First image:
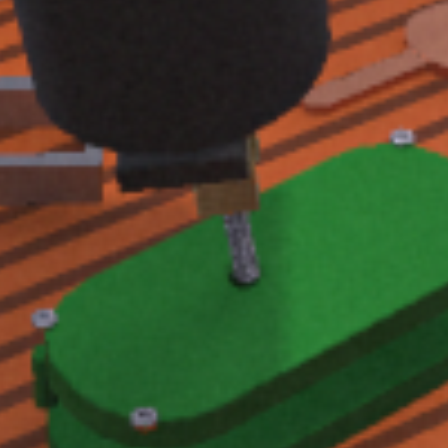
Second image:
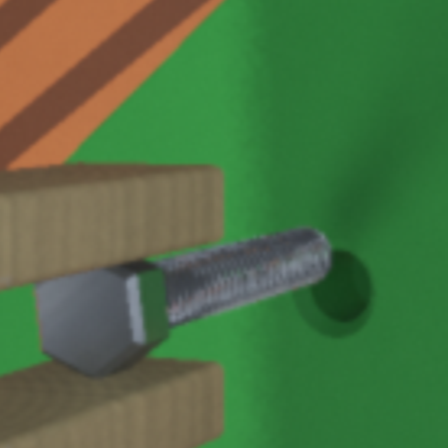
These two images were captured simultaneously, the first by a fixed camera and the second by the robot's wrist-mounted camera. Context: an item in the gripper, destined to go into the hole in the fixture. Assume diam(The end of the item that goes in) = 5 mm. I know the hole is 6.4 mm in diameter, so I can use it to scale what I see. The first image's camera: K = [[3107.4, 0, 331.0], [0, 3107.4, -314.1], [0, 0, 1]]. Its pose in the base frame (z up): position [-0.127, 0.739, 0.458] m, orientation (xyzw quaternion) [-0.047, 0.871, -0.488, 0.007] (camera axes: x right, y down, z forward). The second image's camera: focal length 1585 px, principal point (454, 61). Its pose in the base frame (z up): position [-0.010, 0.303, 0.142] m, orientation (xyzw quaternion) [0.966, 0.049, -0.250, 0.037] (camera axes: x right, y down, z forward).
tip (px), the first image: (247, 274)
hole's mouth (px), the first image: (244, 273)
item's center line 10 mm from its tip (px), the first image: (240, 238)
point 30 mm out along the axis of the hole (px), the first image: (247, 158)
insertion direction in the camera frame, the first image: [-0.03, 0.85, 0.52]
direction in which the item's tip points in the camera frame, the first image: [0.13, 0.82, 0.56]
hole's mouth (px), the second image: (332, 287)
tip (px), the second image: (307, 254)
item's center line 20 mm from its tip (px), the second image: (190, 286)
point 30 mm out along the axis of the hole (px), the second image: (92, 362)
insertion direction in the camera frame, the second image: [0.49, -0.05, 0.87]
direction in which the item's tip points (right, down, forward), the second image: [0.34, 0.00, 0.94]
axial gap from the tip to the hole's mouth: 3 mm
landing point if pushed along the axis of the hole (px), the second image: (326, 249)
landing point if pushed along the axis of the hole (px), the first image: (247, 284)

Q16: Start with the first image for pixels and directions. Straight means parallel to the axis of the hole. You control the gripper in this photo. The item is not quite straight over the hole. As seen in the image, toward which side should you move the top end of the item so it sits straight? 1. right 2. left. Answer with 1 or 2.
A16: 1

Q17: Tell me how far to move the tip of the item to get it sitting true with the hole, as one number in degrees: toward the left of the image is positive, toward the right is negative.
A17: 10°

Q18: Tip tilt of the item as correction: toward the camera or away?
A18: As correction, the tip should be tilted 3° toward the camera.

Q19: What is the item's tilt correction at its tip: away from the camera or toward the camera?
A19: The tip needs 3° toward the camera.

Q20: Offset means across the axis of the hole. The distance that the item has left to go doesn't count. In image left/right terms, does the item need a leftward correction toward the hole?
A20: Yes

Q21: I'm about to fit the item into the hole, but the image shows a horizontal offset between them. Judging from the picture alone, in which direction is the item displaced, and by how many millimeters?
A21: Right, 1 mm.

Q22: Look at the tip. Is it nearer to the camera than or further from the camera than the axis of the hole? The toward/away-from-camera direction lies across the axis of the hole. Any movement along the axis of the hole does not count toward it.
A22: nearer

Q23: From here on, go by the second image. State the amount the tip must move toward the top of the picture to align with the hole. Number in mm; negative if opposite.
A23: -3

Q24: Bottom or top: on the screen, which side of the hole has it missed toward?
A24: top
